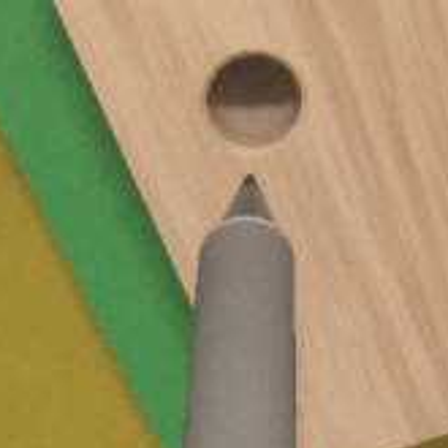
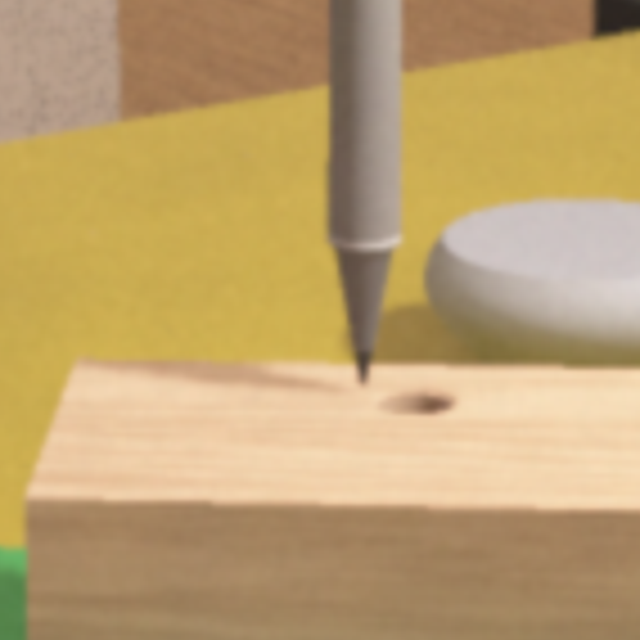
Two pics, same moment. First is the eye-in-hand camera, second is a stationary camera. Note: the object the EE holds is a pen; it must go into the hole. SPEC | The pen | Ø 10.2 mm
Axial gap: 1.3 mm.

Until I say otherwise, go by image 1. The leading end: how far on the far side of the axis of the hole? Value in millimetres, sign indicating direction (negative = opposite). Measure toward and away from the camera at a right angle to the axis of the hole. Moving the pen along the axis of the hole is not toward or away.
8
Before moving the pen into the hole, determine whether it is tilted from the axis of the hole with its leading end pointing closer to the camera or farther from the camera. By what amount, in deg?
0°
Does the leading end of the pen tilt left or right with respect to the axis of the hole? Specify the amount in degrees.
Right, 1°
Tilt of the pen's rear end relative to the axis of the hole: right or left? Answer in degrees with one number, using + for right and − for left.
-1
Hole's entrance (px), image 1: (254, 104)
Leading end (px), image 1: (249, 177)
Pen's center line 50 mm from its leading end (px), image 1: (240, 403)
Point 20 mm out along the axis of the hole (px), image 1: (254, 177)
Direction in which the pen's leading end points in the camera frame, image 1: [0.02, -0.64, 0.77]
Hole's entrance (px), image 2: (413, 401)
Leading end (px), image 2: (363, 383)
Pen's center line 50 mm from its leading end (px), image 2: (364, 39)
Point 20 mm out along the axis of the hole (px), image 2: (414, 265)
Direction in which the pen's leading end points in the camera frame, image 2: [-0.01, 0.96, 0.27]
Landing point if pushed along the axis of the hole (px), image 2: (363, 392)
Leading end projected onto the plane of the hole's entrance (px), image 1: (249, 172)
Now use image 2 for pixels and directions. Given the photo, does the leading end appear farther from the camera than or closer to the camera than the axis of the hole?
Farther
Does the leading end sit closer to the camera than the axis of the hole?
No
